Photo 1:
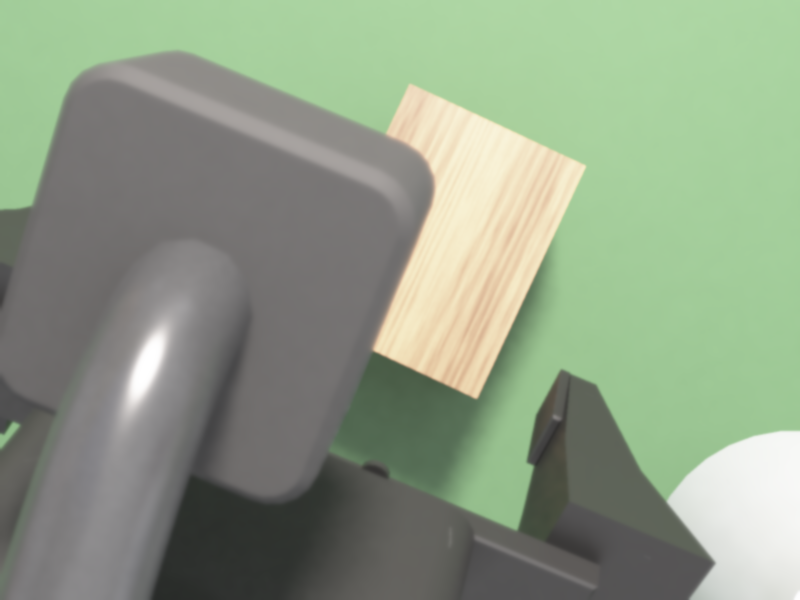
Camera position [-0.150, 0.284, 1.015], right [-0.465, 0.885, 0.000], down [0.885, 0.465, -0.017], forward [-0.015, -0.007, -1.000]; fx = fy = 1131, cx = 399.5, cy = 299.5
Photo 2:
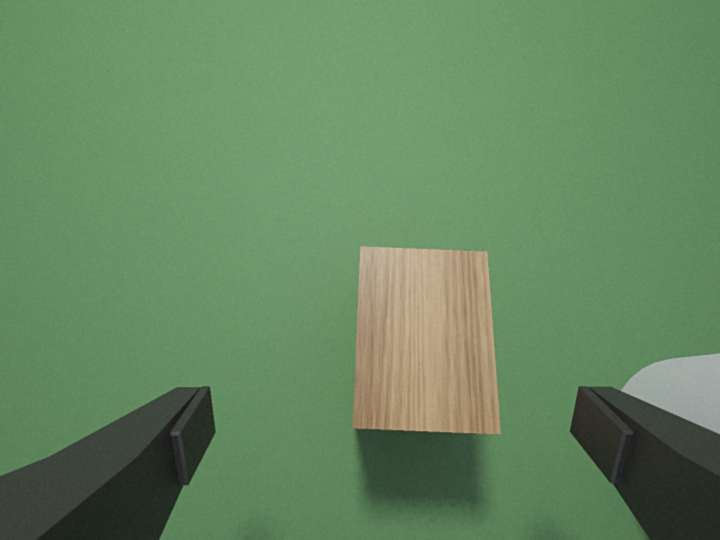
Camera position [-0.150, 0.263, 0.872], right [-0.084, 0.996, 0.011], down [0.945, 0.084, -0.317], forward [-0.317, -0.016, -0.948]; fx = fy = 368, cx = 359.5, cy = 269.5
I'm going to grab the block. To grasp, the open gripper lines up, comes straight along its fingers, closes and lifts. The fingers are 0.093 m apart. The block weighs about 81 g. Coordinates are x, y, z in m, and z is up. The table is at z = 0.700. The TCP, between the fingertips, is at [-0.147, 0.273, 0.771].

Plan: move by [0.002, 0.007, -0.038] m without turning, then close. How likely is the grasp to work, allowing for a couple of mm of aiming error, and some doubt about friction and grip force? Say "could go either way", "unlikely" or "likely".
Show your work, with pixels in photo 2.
Open fingertips: [270, 413] and [533, 413]
Their height above the table: 0.033 m
Way in: clear.
The fingers overlap it by 0.016 m from their tips.
Width at the pads: 0.046 m
Once gripped, the pads press on it head-on.
Weight: about 81 g
Center of mass: [414, 342]
The pads can hold that.
Answer: likely

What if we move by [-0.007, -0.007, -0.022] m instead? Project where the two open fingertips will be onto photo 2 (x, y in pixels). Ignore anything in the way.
[220, 381] and [509, 380]

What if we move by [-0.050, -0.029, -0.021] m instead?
[184, 250] and [444, 251]
